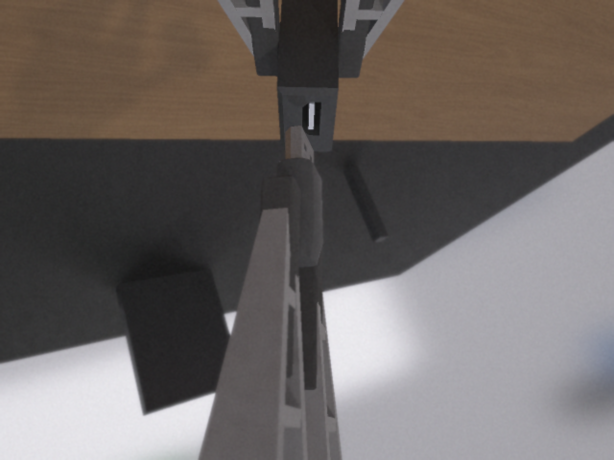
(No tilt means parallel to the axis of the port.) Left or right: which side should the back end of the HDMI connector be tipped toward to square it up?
Left
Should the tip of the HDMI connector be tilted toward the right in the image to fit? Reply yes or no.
yes
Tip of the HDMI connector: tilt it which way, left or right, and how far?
2° to the right
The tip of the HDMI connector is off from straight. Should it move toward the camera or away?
away
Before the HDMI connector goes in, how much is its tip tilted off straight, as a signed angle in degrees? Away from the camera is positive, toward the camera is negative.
-8°
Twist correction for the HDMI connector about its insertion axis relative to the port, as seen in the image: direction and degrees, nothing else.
clockwise 14°
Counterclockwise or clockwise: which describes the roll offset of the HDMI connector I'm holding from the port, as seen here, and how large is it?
Counterclockwise, 14°.
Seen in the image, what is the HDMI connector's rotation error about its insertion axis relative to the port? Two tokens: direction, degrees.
anticlockwise 14
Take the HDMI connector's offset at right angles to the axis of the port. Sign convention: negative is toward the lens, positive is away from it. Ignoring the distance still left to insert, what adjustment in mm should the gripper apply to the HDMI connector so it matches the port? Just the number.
4
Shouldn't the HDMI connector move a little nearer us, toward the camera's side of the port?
No
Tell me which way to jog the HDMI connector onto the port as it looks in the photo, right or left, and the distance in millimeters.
Right, 3 millimeters
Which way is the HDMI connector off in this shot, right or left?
It's off to the left.
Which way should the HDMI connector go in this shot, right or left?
It should go right.
